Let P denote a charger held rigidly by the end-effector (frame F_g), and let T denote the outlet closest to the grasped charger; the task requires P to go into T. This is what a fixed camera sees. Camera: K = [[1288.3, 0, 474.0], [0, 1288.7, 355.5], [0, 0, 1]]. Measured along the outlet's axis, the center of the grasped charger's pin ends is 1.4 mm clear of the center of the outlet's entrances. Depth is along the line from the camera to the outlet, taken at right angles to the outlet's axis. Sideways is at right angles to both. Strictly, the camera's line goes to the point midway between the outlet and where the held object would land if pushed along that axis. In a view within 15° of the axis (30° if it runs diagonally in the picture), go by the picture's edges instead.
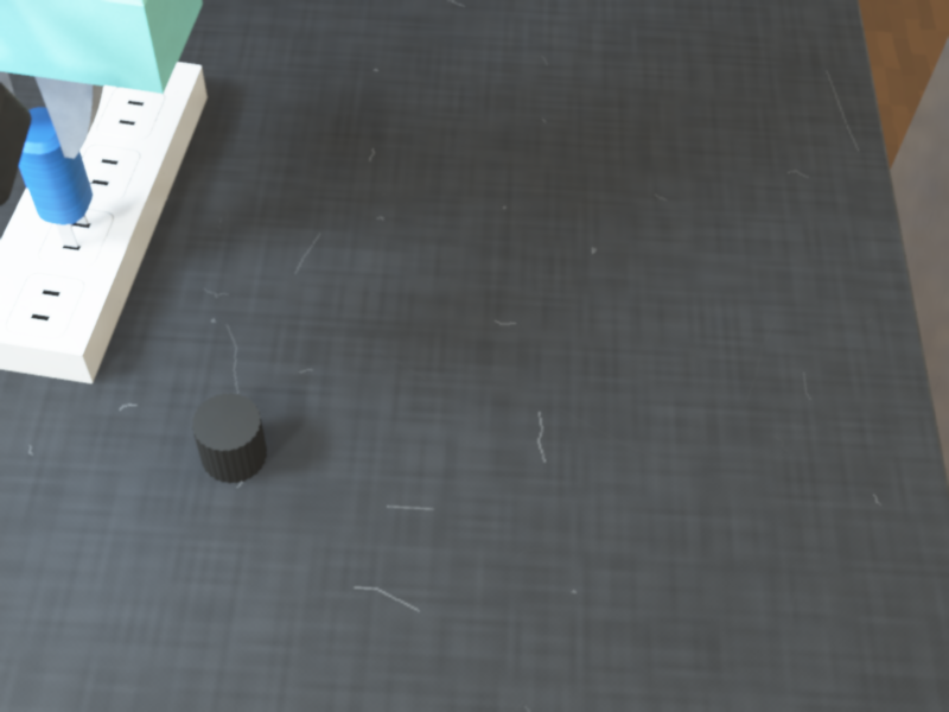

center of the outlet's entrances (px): (76, 236)
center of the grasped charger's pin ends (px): (75, 233)
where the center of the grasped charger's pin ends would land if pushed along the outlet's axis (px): (76, 235)

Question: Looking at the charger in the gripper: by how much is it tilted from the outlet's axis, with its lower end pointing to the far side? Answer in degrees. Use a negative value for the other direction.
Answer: 0

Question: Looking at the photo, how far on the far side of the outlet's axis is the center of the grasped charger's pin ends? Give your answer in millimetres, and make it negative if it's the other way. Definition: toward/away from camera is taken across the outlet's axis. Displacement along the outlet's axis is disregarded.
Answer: 0.1

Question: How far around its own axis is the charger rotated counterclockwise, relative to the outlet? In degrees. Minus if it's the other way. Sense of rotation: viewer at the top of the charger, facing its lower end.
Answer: 0

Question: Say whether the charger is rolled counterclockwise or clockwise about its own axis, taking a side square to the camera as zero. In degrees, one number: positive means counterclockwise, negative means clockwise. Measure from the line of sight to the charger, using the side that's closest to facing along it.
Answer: -33
